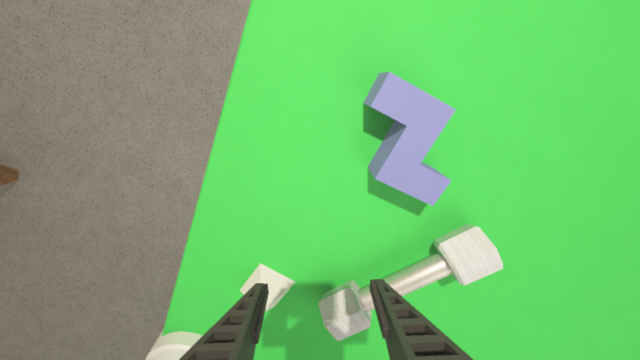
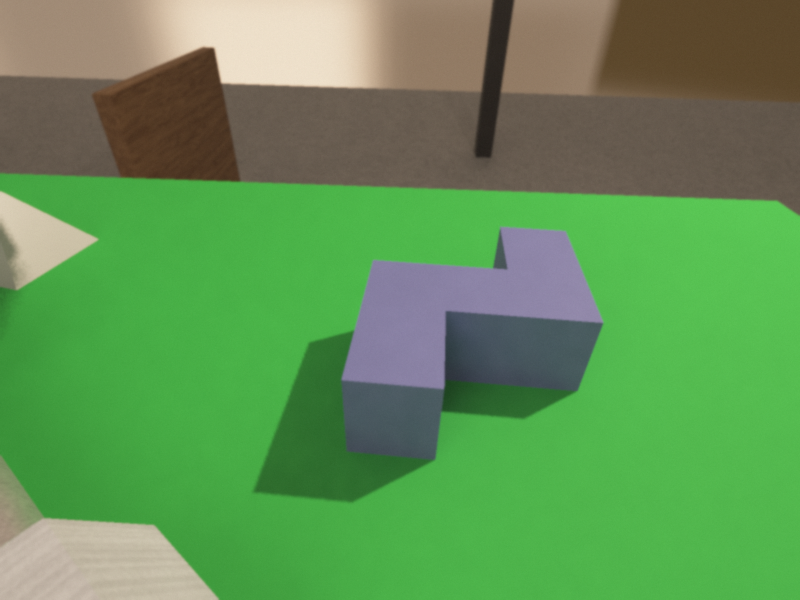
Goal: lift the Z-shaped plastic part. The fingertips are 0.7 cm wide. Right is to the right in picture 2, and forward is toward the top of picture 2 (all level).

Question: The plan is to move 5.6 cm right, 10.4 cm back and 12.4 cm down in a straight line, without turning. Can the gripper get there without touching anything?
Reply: No
